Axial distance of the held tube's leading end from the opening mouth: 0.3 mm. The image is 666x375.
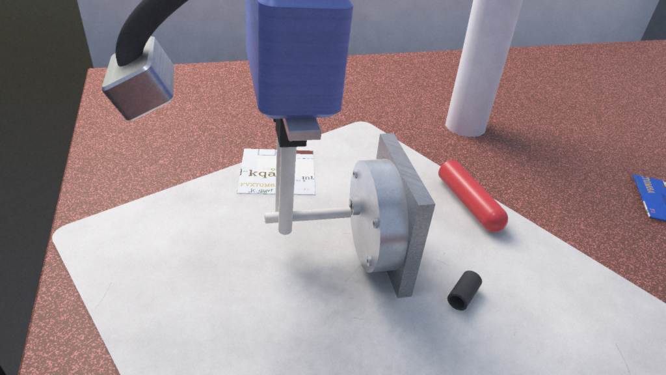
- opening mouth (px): (350, 205)
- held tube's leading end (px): (349, 212)
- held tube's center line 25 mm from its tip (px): (318, 214)
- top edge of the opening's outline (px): (350, 199)
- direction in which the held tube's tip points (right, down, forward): [0.97, -0.06, 0.23]
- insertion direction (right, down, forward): [0.98, -0.06, 0.20]
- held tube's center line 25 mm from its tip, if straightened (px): (318, 214)
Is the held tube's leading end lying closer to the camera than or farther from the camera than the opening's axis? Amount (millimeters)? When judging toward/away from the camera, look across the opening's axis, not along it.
Unclear from this view: probably between 2 mm closer and 12 mm farther. A closer look or another angle would help.
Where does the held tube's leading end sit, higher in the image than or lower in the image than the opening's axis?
lower
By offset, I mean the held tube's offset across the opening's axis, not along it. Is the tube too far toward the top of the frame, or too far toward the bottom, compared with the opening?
Too far toward the bottom
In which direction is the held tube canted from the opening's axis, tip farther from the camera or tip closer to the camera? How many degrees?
2 degrees farther
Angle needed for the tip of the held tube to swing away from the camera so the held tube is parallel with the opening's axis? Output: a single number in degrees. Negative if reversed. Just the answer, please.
-2
